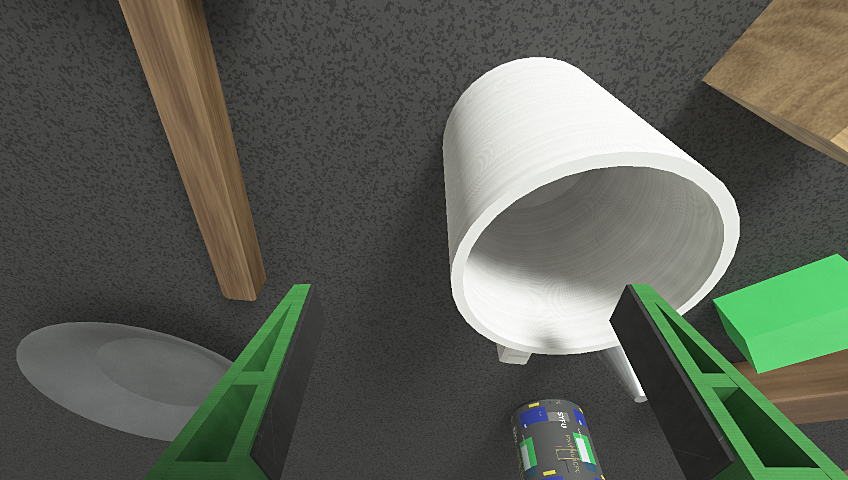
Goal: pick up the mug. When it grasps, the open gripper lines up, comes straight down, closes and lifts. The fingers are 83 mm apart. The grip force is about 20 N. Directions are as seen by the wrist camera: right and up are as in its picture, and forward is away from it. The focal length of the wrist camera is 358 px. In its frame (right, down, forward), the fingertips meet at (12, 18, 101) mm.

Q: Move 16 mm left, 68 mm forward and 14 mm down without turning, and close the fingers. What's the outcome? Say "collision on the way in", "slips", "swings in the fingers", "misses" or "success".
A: collision on the way in

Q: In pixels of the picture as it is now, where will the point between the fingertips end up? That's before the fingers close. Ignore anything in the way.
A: (416, 307)

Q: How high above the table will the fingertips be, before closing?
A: 54 mm

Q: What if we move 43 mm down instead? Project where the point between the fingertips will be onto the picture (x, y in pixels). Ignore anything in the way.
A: (467, 454)

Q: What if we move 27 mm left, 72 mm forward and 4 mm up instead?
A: (394, 269)
